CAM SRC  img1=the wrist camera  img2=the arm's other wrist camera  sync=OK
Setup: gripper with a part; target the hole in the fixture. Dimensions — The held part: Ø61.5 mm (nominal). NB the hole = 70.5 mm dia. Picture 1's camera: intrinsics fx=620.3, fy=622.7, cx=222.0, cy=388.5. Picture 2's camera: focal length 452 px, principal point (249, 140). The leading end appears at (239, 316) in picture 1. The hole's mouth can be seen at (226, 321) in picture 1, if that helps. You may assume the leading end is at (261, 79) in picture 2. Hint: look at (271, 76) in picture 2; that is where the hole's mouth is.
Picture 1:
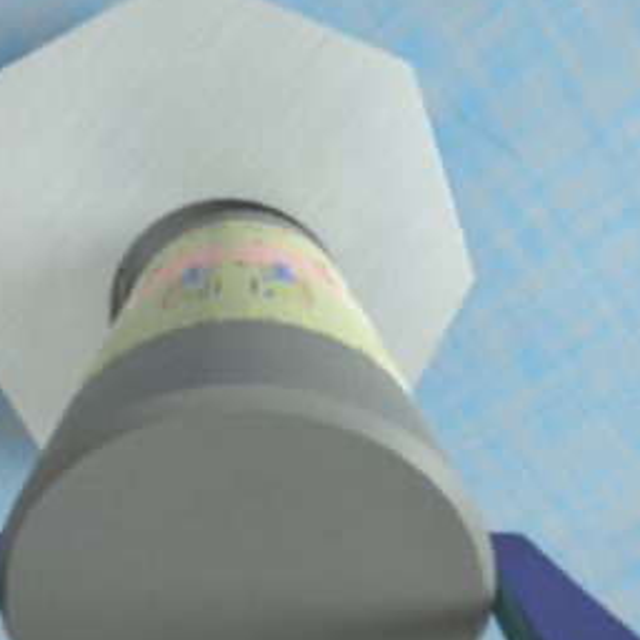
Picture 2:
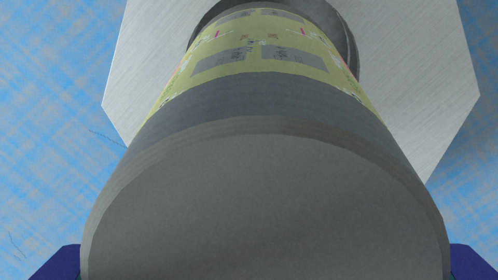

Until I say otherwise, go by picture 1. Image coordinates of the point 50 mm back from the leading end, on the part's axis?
(240, 387)

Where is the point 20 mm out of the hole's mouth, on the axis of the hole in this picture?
(225, 345)

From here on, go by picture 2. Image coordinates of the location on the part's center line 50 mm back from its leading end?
(261, 129)

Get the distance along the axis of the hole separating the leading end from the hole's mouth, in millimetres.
0.2 mm

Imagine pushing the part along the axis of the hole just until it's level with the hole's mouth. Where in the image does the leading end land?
(261, 79)

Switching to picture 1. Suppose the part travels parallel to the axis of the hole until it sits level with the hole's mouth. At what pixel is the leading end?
(239, 316)

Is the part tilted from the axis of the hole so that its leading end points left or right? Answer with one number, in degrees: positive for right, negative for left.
0

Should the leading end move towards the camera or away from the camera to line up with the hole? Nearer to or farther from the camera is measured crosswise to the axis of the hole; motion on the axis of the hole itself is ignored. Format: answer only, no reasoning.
Away

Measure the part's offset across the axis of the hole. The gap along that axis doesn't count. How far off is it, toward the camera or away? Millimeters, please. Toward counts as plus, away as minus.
+1.7 mm
